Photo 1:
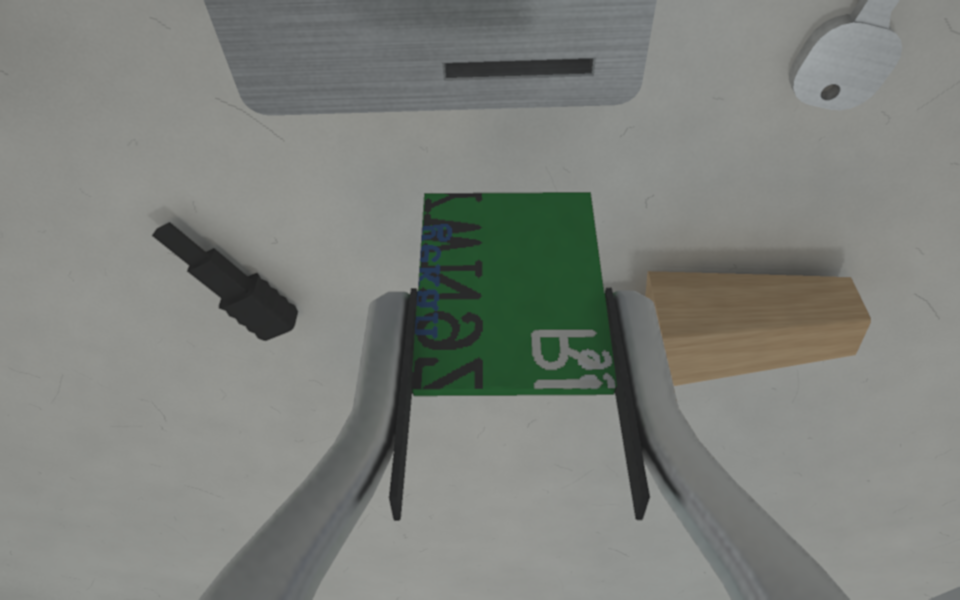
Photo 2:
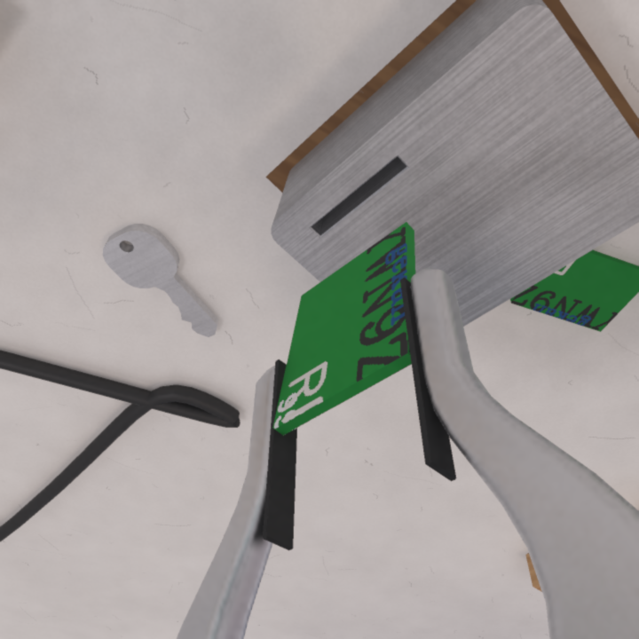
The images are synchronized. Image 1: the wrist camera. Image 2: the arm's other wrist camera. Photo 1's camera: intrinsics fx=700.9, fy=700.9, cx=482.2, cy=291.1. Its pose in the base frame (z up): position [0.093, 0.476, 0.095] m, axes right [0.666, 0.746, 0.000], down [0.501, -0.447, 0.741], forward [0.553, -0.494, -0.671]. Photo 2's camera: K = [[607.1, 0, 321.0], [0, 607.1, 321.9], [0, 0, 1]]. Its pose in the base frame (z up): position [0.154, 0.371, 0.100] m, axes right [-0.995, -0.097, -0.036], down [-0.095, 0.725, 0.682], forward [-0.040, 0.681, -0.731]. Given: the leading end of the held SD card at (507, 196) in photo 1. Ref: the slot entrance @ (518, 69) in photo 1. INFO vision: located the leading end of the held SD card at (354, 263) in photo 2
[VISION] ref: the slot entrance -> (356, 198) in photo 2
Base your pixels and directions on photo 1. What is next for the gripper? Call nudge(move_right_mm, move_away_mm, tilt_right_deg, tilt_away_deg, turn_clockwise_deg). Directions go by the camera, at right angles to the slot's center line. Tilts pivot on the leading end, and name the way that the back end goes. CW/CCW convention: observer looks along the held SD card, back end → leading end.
nudge(2.7, -0.9, 0, 0, -2)
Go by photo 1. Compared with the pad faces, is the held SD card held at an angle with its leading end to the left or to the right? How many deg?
0°
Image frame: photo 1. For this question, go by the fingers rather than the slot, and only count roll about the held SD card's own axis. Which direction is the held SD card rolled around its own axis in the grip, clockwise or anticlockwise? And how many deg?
0°
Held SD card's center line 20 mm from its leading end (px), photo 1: (511, 309)
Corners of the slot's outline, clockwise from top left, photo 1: (444, 64), (593, 59), (592, 74), (445, 79)
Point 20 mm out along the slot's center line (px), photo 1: (523, 150)
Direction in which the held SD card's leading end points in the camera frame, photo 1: [0.00, -0.80, 0.60]
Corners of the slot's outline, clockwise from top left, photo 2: (310, 227), (397, 156), (407, 167), (320, 236)
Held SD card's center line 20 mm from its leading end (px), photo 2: (346, 338)
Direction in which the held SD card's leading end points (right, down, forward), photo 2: [0.10, -0.63, 0.77]
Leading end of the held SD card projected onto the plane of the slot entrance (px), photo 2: (363, 188)
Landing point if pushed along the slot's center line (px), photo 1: (503, 74)
